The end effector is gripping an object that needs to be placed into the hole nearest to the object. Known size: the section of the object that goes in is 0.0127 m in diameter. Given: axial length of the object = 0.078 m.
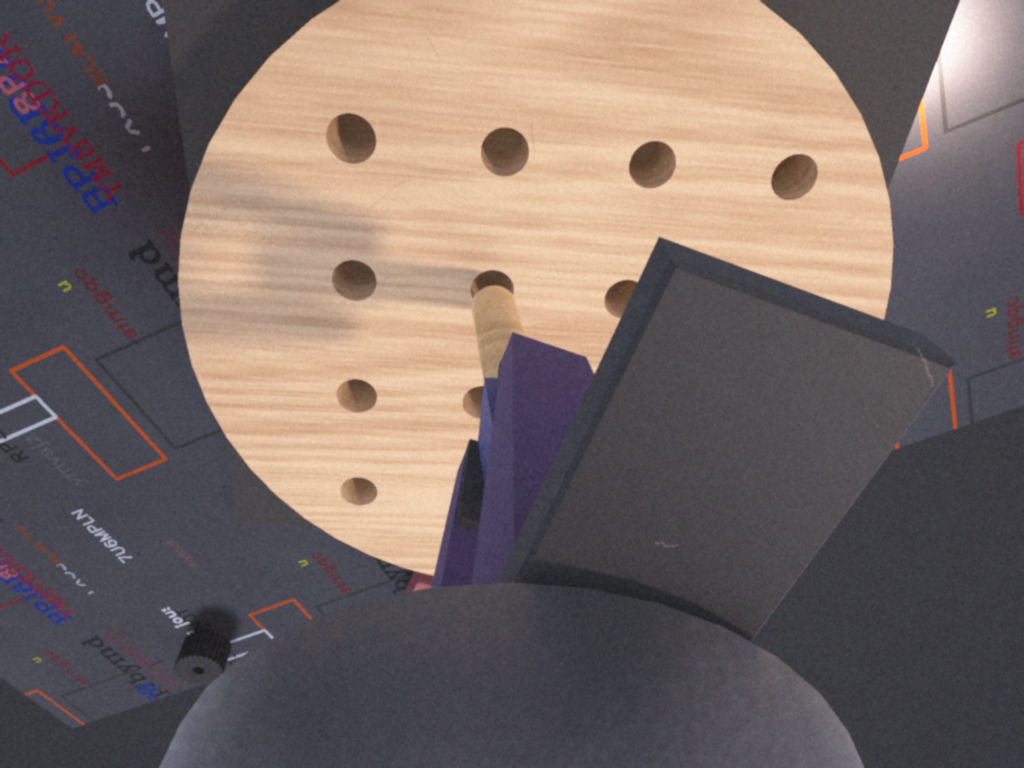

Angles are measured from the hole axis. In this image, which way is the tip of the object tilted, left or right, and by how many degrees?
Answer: Left, 4 degrees

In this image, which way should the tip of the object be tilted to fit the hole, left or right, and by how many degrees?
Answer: Right, 4 degrees
